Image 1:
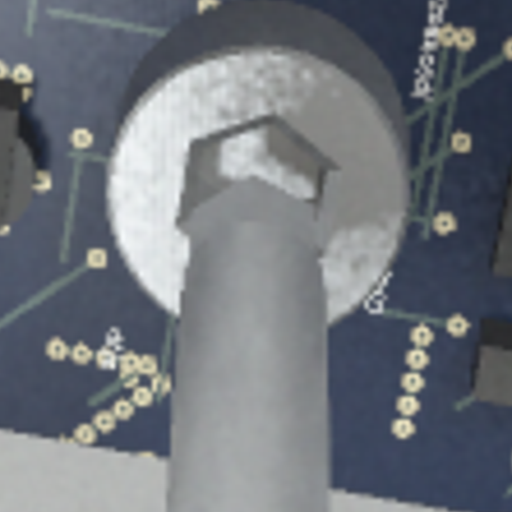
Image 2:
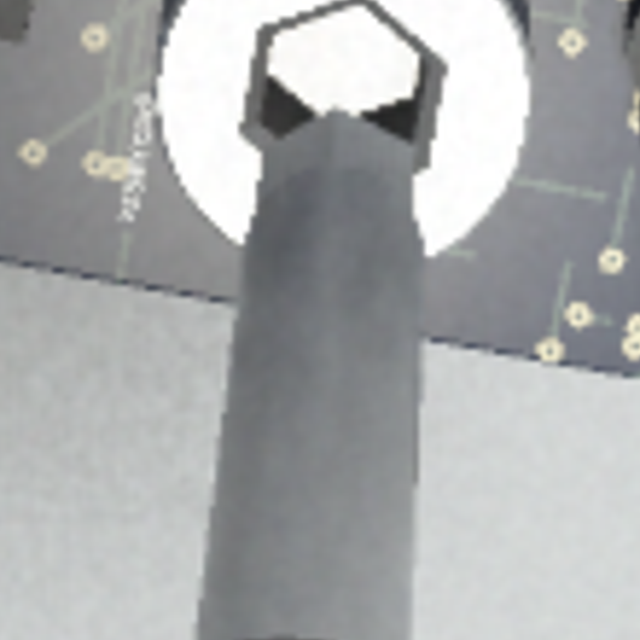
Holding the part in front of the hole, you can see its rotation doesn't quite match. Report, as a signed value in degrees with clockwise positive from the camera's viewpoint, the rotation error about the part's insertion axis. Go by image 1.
-12.4 degrees
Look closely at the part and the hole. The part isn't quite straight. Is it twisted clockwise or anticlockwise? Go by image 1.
anticlockwise
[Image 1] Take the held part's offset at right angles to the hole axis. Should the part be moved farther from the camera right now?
Yes
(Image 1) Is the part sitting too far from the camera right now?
No
